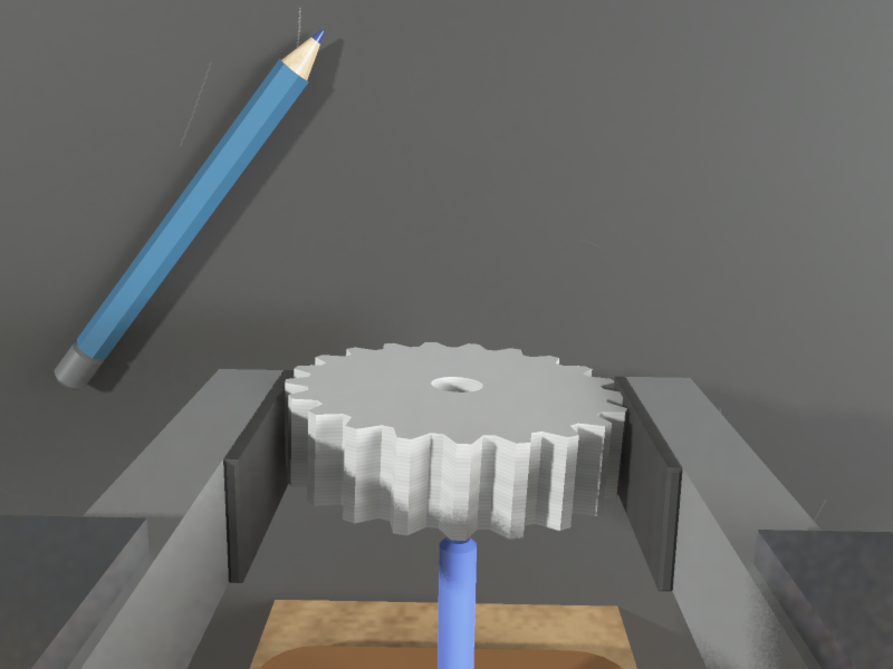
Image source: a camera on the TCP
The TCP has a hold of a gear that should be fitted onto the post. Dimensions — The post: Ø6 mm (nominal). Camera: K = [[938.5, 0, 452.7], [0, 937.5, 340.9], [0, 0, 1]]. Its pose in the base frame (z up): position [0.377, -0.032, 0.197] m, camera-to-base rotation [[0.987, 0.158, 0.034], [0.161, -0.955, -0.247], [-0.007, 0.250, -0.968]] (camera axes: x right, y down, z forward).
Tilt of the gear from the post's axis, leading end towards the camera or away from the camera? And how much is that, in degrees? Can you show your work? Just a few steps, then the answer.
Leading end at [452, 465]
10 mm back along its center line: [456, 403]
If it were straight, that would be at [453, 403]
The difference has a component of 0.1 px away from the camera
At about 2.08 px/mm, that's 0.1 / 2.08 = 0.0 mm
Its rear end leans asin(0.0 / 10) = 0° that way
Answer: 0 degrees

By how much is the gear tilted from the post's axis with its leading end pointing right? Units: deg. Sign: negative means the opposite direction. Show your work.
Leading end at [452, 465]
10 mm back along its center line: [456, 403]
If it were straight, that would be at [453, 403]
The difference has a component of 2.3 px right
At about 6.63 px/mm, that's 2.3 / 6.63 = 0.3 mm
Its rear end leans asin(0.3 / 10) = 2° that way, so its leading end points left
Answer: -2

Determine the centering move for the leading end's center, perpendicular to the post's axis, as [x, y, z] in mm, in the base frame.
[1.1, 0.2, -1.5]

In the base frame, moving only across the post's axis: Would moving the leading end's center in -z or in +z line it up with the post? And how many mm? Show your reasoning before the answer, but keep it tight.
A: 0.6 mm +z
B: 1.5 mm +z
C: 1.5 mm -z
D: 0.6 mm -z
Move right ≈ 1.1 mm, along [0.99, 0.14, 0.00]
Move away from the camera ≈ 1.5 mm, along [0.00, 0.00, -1.00]
z: 1.1 × 0.0 + 1.5 × -1.0 = -1.5 mm
Answer: C

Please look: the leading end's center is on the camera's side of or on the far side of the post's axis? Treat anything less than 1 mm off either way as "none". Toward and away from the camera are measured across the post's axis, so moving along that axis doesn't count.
camera's side

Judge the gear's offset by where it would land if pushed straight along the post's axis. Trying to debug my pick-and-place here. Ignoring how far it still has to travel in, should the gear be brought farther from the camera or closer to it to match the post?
Farther

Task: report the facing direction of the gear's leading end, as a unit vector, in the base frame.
[0.11, -0.99, 0.01]

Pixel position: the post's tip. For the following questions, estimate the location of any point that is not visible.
[458, 538]

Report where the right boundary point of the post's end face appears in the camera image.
[470, 538]

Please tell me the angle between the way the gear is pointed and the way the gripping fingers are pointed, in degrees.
90

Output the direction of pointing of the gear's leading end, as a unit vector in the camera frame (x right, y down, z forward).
[-0.05, 0.97, 0.24]

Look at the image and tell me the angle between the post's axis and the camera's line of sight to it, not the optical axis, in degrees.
64

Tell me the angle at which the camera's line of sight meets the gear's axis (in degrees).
68

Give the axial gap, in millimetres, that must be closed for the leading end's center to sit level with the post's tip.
13.0 mm

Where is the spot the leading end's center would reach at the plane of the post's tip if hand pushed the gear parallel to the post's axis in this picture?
[451, 542]
